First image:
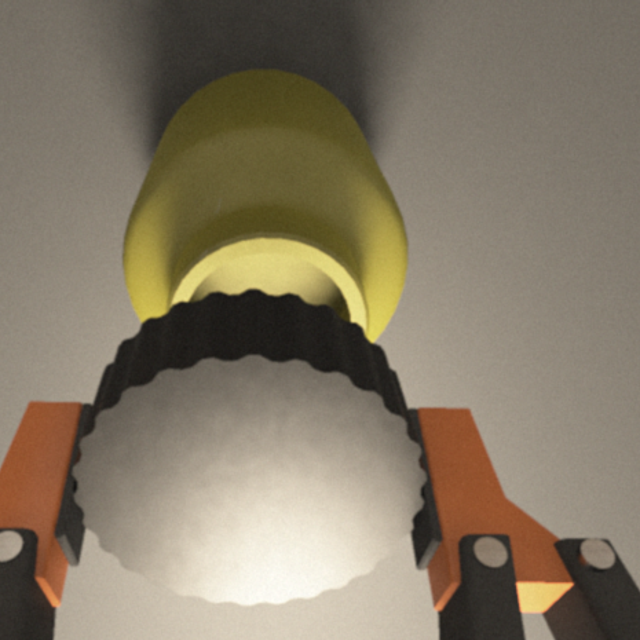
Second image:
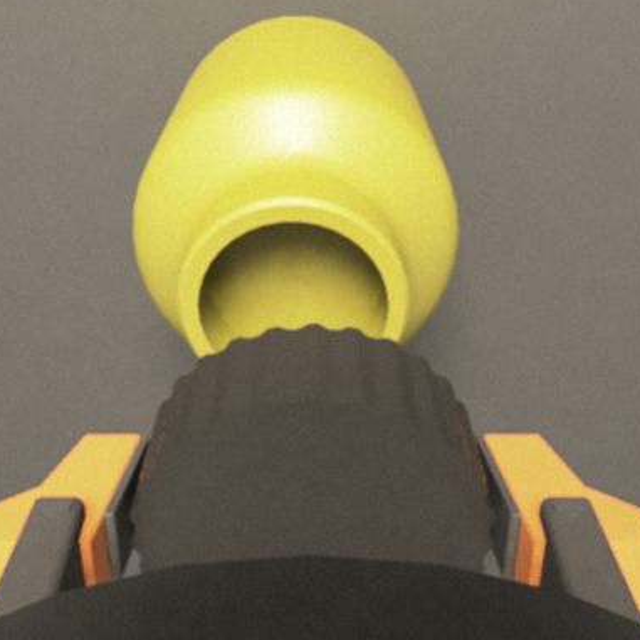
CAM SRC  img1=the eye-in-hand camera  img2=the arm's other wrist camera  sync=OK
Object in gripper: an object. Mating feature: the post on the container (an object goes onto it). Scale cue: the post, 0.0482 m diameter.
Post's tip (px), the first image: (267,332)
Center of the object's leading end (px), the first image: (250,426)
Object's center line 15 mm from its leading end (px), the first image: (249,486)
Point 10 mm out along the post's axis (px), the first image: (267,355)
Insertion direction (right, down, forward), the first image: [0.00, -0.62, 0.78]
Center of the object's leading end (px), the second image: (312,462)
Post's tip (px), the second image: (293,311)
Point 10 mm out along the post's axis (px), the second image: (292,337)
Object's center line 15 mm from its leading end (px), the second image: (312,527)
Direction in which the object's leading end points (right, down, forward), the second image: [0.00, -0.60, 0.80]
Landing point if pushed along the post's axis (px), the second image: (312,334)
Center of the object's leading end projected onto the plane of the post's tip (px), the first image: (250,311)
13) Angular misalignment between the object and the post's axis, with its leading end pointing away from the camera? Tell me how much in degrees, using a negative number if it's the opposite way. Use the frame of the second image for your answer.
0
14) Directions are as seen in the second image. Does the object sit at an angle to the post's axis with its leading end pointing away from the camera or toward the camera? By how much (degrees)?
0°
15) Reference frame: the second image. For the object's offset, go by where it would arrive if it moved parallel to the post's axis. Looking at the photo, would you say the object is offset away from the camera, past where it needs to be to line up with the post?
Yes
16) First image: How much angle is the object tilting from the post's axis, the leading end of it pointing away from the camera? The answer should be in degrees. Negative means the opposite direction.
0
